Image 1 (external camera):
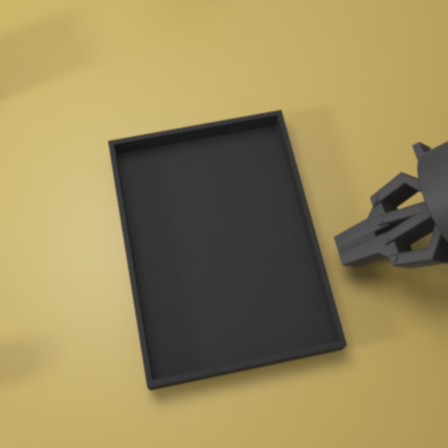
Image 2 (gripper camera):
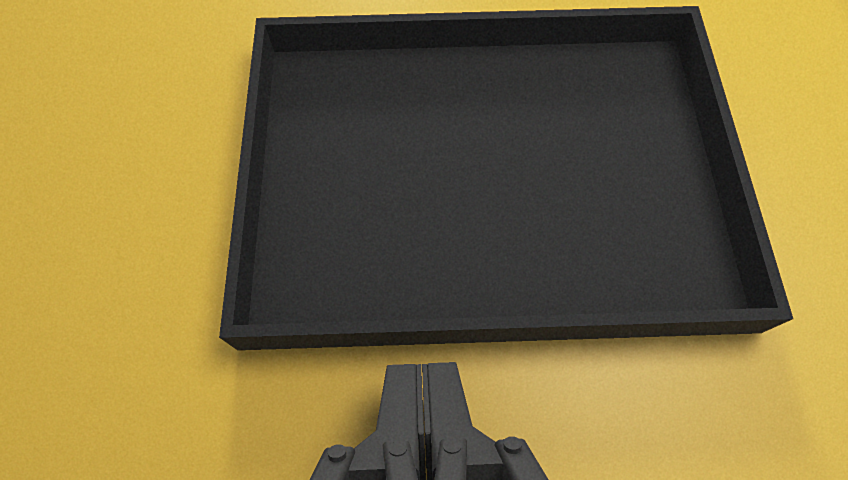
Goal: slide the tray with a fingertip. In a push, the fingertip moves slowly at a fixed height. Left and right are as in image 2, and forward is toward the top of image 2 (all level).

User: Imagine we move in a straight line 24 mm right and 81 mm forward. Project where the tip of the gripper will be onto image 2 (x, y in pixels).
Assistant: (486, 174)

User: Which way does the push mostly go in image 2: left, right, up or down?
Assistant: up

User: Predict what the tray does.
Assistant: It slides along with almost no turn.

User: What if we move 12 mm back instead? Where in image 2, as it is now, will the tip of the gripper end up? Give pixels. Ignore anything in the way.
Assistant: (422, 432)
